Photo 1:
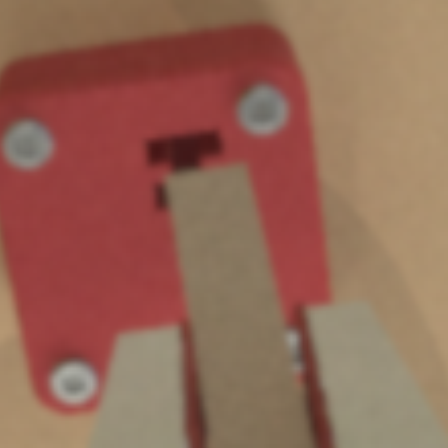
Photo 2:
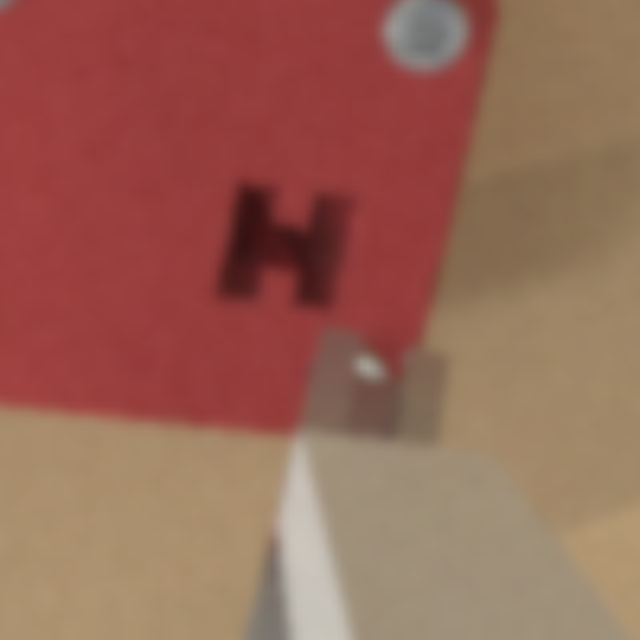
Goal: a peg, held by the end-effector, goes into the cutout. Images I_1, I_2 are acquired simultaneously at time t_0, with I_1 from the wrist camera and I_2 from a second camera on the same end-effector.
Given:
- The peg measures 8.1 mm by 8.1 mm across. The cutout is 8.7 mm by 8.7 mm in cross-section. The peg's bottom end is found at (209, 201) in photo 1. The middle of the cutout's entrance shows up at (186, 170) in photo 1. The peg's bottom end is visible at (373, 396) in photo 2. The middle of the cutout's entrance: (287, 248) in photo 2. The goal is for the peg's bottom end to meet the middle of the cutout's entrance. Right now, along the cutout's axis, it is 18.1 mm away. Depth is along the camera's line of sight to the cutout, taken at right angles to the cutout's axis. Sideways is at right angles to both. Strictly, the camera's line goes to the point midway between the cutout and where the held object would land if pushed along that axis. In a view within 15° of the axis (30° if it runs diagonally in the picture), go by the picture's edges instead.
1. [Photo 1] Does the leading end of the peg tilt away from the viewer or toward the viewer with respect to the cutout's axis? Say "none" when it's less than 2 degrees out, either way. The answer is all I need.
Toward
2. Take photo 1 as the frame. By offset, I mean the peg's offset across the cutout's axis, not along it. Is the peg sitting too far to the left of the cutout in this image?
No
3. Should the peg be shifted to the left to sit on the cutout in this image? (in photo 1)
Yes
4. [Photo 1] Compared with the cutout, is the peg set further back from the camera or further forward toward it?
Further forward
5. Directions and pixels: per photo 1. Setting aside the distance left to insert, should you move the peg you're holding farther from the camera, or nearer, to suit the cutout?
Farther
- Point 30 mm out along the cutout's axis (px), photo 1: (194, 275)
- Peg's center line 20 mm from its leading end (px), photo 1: (236, 332)
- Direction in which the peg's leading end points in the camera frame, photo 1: [-0.11, -0.68, 0.72]
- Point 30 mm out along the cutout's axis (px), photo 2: (380, 447)
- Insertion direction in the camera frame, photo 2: [-0.06, -0.33, 0.94]
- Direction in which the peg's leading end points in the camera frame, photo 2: [0.24, -0.33, 0.91]
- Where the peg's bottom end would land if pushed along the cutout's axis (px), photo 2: (318, 283)
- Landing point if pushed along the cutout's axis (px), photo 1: (203, 144)
